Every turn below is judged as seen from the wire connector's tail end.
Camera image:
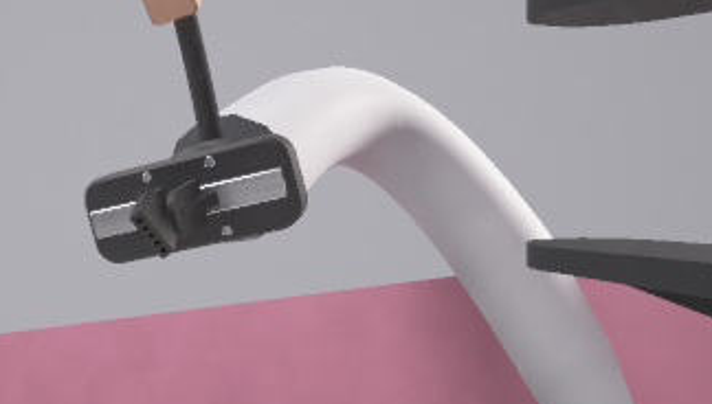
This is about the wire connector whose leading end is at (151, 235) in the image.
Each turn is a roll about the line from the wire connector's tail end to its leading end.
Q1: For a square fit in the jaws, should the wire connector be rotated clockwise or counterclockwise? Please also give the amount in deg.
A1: Counterclockwise, 18°

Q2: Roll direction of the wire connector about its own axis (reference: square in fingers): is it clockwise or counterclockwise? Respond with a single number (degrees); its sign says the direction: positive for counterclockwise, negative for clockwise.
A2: -18
